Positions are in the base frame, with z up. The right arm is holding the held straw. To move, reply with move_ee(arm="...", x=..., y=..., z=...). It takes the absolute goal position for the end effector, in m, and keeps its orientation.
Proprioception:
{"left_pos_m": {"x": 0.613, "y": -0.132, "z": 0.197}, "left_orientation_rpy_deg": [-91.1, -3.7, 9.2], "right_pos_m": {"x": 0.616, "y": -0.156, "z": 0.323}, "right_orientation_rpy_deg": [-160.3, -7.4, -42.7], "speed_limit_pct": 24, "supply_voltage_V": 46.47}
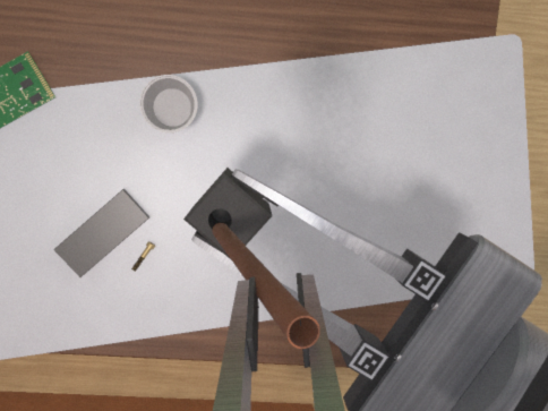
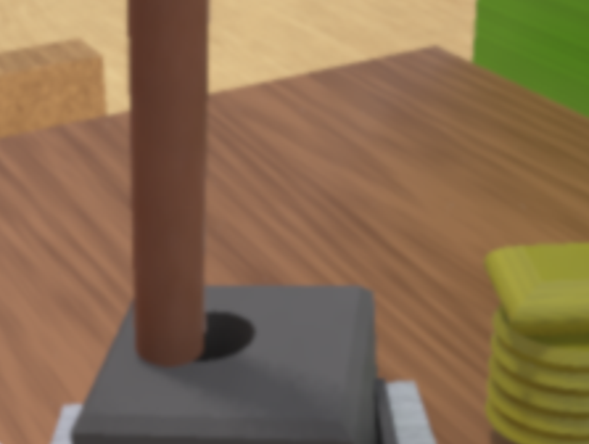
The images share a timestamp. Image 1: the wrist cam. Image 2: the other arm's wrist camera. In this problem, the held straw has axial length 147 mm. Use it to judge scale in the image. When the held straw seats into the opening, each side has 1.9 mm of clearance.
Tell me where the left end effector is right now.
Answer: {"x": 0.613, "y": -0.132, "z": 0.197}
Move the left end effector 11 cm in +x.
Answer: move_ee(arm="left", x=0.723, y=-0.132, z=0.197)
